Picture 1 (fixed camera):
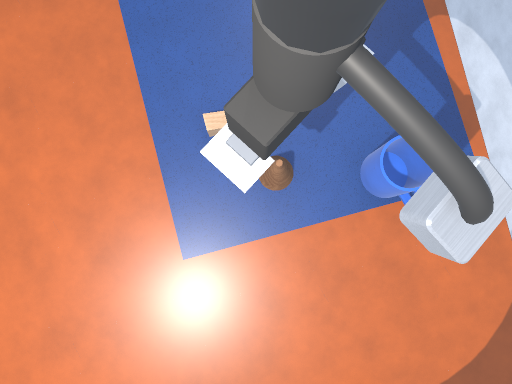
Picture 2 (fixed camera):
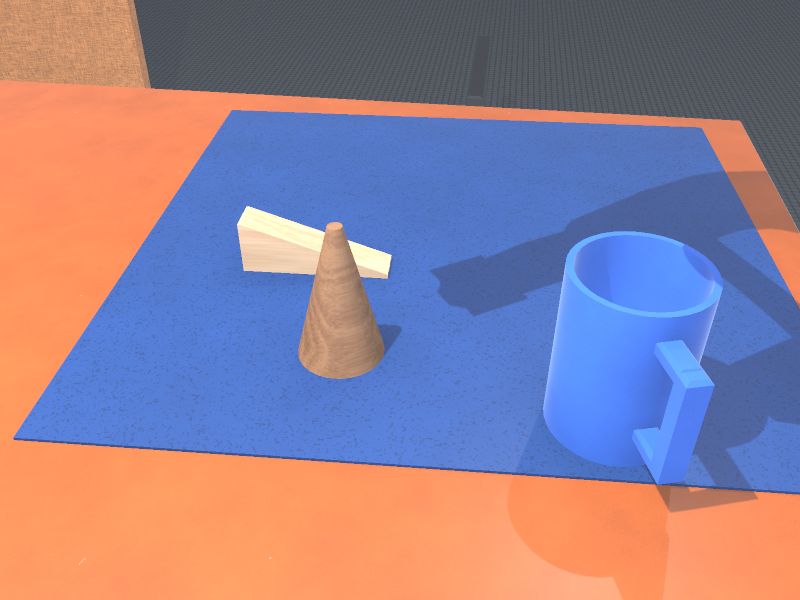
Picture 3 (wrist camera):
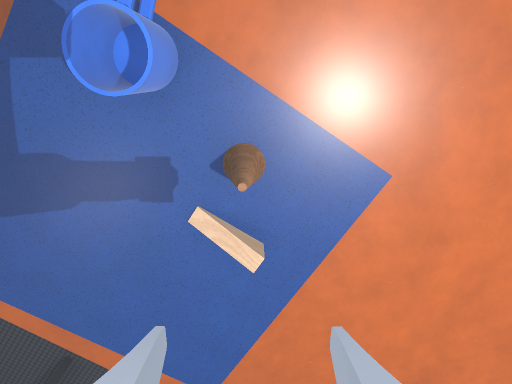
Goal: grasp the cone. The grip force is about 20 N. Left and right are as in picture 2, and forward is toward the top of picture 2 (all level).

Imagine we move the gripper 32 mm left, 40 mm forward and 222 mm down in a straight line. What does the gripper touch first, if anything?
Nothing
